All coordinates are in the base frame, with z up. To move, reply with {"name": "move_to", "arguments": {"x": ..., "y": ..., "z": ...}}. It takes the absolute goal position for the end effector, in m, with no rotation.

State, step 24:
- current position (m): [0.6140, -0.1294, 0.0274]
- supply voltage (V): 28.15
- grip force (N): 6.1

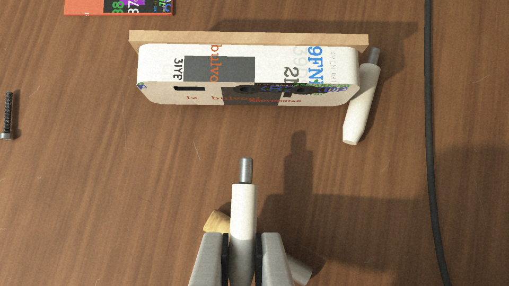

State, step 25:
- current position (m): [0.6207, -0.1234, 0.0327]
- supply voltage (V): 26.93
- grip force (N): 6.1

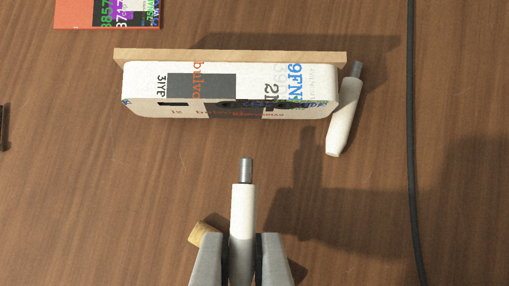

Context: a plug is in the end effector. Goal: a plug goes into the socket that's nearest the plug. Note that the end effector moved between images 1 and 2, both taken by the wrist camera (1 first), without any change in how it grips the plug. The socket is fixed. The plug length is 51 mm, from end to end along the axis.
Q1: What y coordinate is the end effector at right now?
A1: -0.1234
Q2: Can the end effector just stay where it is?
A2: {"name": "move_to", "arguments": {"x": 0.6207, "y": -0.1234, "z": 0.0327}}
